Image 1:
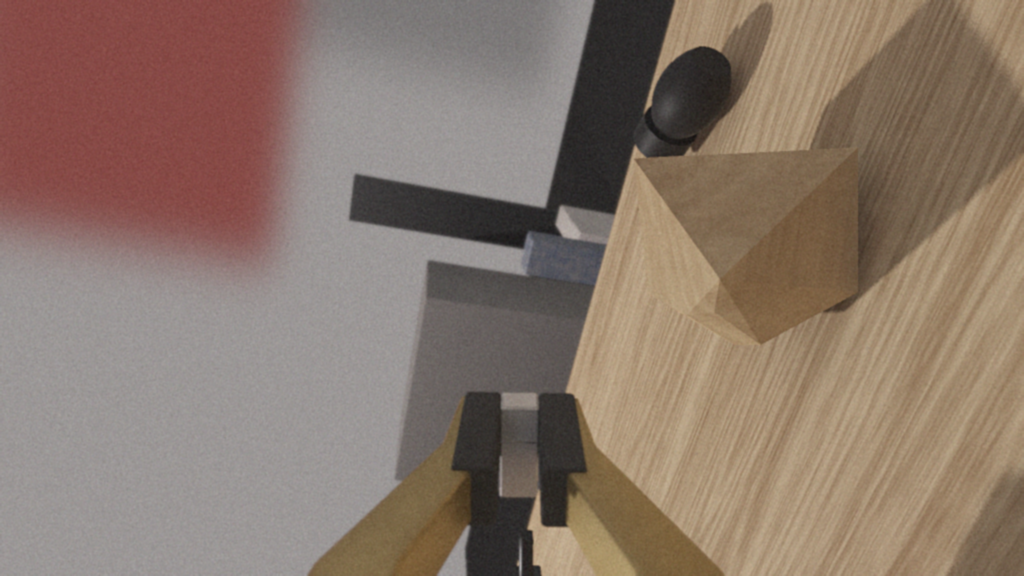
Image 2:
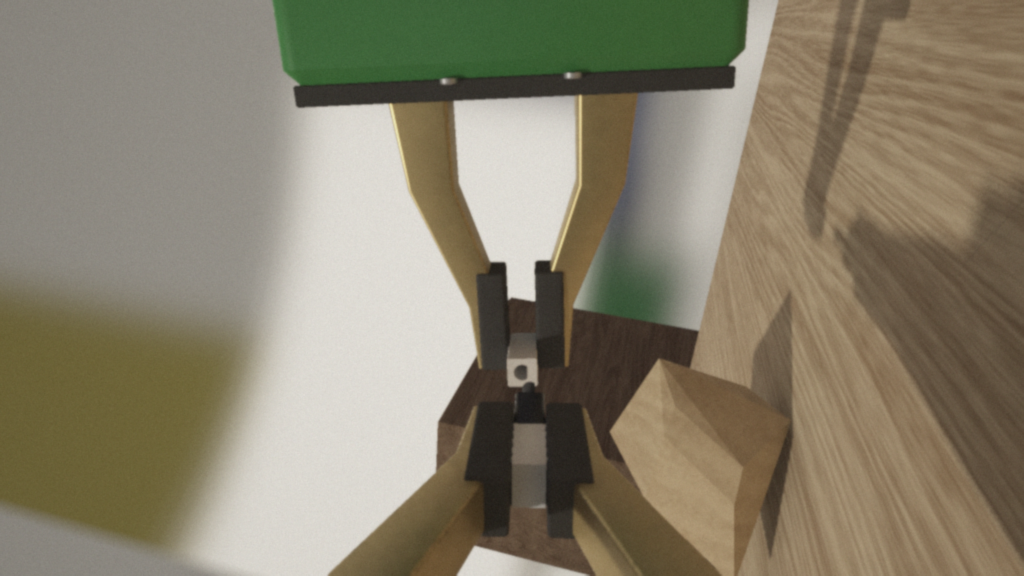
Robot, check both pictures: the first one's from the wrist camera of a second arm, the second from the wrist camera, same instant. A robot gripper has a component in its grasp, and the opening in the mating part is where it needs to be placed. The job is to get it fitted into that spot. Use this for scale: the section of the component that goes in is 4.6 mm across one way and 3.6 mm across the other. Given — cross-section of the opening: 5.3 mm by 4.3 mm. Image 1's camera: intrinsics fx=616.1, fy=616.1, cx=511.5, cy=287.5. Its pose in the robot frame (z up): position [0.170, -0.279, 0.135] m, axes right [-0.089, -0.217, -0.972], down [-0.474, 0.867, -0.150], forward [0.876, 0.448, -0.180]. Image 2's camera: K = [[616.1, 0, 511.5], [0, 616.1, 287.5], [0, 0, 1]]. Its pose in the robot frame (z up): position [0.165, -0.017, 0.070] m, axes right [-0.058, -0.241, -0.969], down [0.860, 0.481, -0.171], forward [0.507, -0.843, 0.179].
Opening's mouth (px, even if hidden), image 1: [518, 486]
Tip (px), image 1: [528, 534]
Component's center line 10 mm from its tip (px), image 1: [527, 567]
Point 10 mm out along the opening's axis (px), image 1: [518, 521]
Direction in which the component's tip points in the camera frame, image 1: [0.00, -0.97, -0.25]
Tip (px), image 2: [530, 388]
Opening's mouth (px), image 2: [522, 372]
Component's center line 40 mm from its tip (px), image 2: [529, 465]
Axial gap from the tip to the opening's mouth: 13 mm
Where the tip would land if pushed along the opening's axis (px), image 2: [530, 370]
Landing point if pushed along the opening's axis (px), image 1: [529, 488]

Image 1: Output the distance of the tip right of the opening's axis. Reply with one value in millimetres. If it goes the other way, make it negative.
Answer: 3

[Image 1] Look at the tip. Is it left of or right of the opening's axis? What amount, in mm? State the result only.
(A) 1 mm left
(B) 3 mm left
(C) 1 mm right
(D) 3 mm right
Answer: D

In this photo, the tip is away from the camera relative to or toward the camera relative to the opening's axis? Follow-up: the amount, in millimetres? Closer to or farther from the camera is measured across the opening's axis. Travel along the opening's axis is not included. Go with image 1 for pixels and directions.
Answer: Toward, 1 mm

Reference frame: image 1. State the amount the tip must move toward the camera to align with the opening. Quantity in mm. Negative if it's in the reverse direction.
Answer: -1
